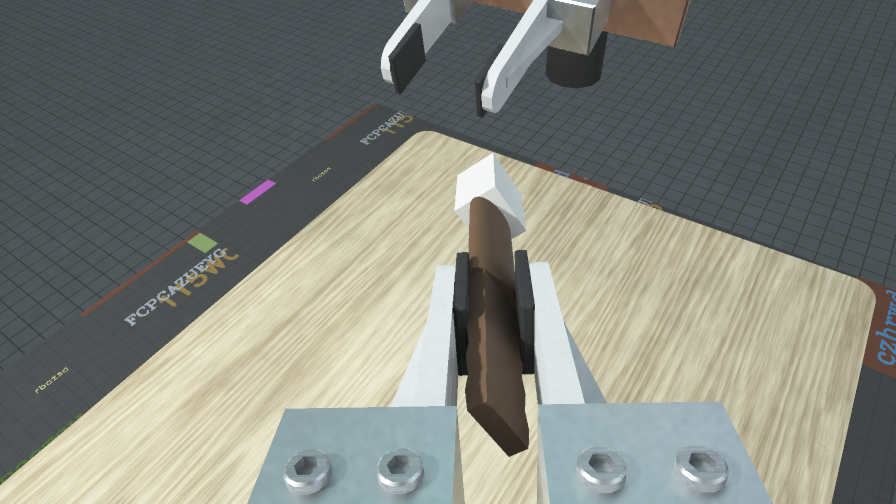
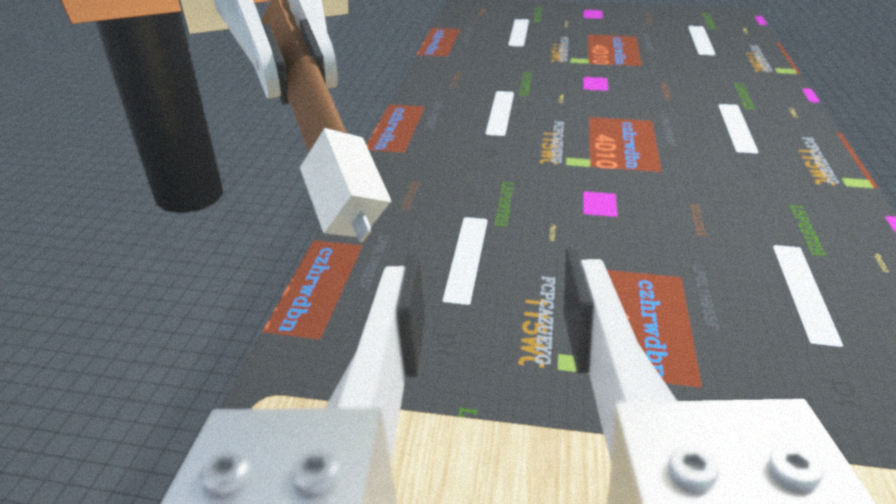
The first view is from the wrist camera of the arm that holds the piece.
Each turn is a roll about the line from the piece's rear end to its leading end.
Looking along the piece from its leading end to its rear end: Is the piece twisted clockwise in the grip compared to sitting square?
yes
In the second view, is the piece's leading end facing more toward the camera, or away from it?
toward
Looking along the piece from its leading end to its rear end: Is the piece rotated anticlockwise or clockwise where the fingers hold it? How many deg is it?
31 deg clockwise
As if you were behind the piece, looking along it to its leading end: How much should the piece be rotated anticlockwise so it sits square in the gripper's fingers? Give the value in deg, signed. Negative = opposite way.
-31
